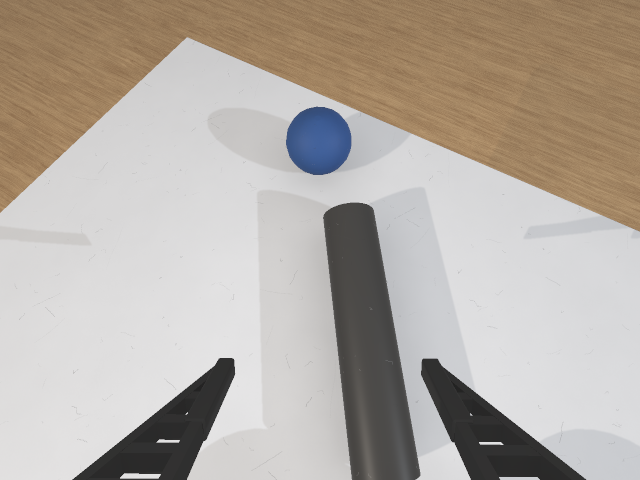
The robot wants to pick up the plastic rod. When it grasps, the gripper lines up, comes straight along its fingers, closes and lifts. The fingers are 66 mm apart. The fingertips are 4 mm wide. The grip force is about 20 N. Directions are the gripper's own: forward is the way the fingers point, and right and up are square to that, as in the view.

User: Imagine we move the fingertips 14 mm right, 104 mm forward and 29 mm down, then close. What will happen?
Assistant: It's held firmly, and lifts cleanly.

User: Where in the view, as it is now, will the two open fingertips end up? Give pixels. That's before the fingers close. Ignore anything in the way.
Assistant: [299, 316] and [397, 316]

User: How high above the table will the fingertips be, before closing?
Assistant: 14 mm

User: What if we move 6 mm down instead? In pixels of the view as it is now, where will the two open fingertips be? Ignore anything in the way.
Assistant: [236, 380] and [419, 381]

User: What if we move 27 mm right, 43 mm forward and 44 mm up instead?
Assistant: [313, 225] and [460, 224]

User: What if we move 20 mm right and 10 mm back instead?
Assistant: [289, 384] and [493, 384]

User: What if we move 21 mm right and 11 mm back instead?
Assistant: [292, 385] and [497, 386]

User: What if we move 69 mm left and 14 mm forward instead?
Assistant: [73, 346] and [237, 346]

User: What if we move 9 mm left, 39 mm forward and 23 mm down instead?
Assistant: [239, 363] and [376, 363]

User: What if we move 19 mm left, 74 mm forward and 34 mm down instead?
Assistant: [239, 345] and [350, 345]
